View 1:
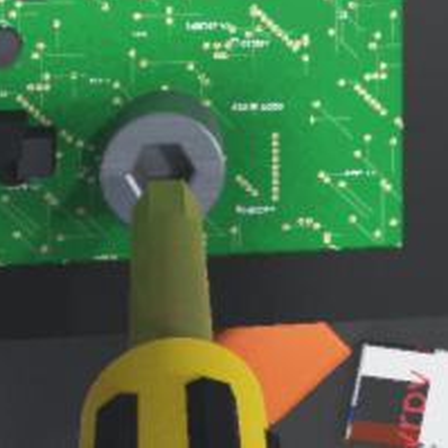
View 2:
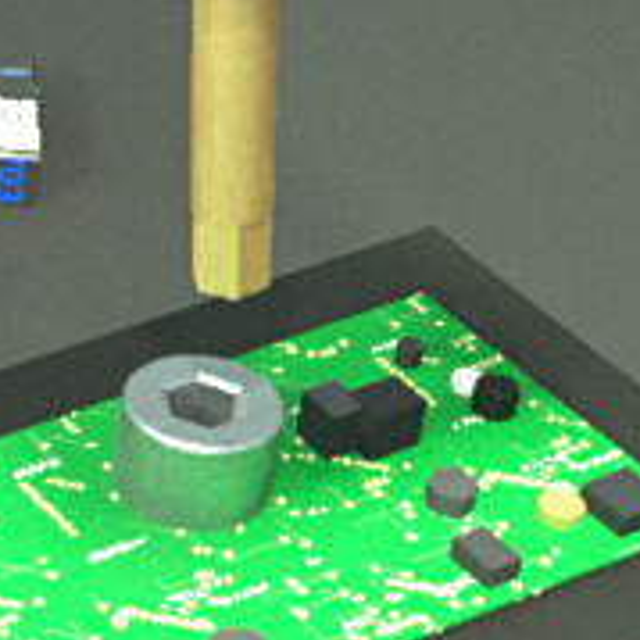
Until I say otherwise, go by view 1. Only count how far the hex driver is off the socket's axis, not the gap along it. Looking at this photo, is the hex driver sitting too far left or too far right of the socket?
It's sitting too far right.

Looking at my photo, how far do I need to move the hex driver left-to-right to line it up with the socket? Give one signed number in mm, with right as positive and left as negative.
-0.9 mm

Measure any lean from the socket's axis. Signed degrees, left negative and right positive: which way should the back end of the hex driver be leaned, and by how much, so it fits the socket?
-3°

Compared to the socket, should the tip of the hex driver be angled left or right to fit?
Right.

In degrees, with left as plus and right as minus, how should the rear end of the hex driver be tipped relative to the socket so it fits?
+3°

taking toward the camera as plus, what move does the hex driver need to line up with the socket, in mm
-2.5 mm

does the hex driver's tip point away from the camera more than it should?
no

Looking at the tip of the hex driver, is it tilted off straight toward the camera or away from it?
Toward

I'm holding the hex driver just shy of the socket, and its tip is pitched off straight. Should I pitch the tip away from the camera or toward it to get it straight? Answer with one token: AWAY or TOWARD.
AWAY
